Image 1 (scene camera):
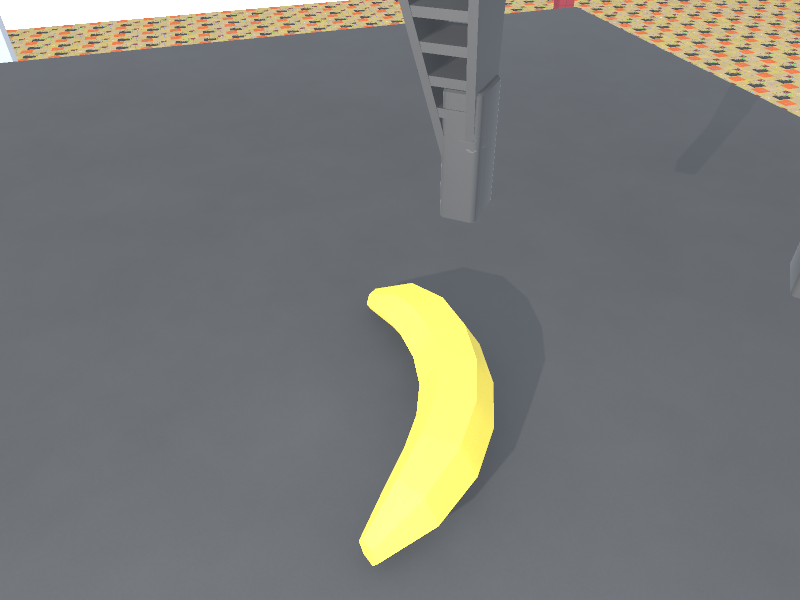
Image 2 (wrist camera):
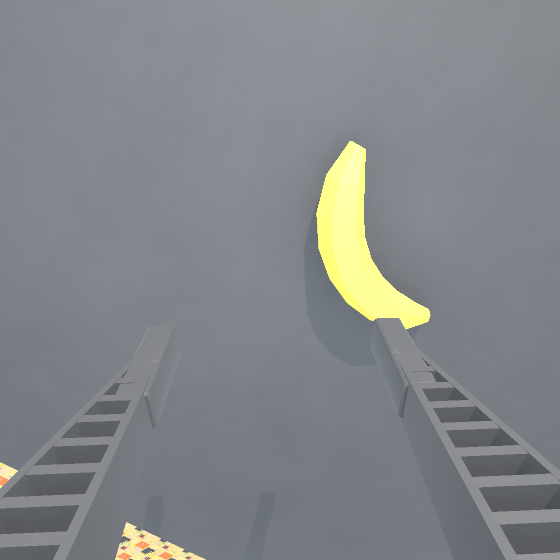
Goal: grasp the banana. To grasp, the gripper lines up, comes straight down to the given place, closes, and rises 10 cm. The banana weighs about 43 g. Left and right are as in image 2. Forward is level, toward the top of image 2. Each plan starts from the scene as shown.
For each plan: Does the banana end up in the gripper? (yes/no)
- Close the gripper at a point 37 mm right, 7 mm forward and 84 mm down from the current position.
yes
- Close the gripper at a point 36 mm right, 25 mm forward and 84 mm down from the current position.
yes
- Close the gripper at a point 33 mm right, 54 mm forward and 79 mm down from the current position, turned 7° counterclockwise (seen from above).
no
